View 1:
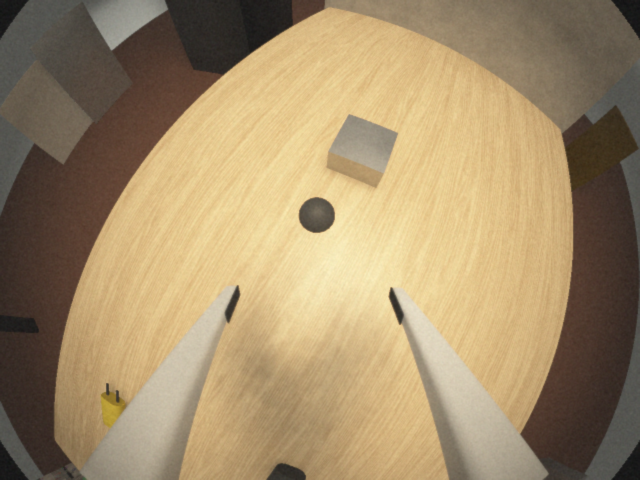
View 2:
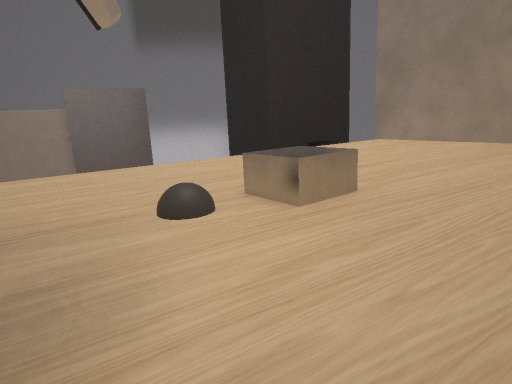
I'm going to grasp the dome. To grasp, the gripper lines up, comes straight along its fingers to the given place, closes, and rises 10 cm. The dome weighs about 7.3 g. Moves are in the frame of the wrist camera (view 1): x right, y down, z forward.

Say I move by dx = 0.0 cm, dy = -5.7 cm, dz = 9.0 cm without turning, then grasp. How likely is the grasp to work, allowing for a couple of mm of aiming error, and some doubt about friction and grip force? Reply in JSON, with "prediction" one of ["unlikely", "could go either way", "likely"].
{"prediction": "could go either way"}

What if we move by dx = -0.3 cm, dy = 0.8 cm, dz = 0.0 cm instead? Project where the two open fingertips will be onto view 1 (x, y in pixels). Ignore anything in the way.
(235, 303) and (383, 305)

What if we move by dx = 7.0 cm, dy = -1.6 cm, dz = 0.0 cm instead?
(367, 261) and (487, 259)
